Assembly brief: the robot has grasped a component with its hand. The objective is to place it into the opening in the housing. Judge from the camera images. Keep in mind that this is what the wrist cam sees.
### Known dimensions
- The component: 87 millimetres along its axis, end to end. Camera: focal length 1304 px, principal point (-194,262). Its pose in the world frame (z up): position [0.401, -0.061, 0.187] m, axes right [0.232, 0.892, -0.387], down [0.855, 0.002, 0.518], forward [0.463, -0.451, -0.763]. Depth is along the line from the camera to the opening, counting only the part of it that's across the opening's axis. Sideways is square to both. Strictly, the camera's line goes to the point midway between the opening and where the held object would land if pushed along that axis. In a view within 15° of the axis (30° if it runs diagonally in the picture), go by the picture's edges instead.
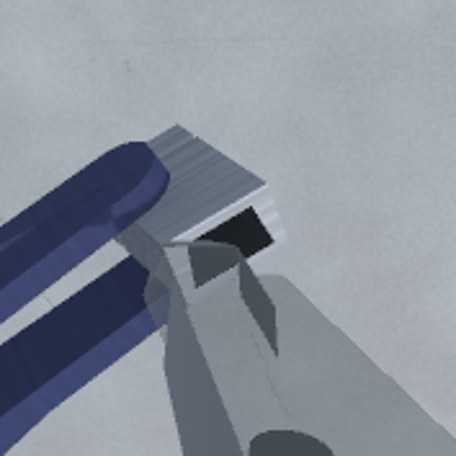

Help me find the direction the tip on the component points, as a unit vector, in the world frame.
[0.05, -0.38, -0.92]
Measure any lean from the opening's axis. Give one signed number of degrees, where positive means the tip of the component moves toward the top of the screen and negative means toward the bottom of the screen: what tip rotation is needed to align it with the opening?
-10
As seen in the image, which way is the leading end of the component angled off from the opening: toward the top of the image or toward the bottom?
top
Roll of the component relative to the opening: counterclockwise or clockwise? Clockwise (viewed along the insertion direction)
clockwise
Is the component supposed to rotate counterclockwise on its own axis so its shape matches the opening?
yes
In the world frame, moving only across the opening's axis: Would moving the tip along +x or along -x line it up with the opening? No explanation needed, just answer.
+x
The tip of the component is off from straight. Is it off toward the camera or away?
away
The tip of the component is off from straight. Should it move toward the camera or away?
toward
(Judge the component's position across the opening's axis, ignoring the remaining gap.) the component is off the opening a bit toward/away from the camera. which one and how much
toward, 9.5 mm
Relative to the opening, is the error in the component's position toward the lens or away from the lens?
Toward the lens
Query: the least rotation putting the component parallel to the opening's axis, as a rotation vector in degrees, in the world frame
[-15, 2, -2]
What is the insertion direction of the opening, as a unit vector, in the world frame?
[0.00, -0.61, -0.79]
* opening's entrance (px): (227,245)
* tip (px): (185,254)
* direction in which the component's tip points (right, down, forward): [0.03, -0.44, 0.90]
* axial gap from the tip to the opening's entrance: 6.4 mm
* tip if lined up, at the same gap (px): (252,265)
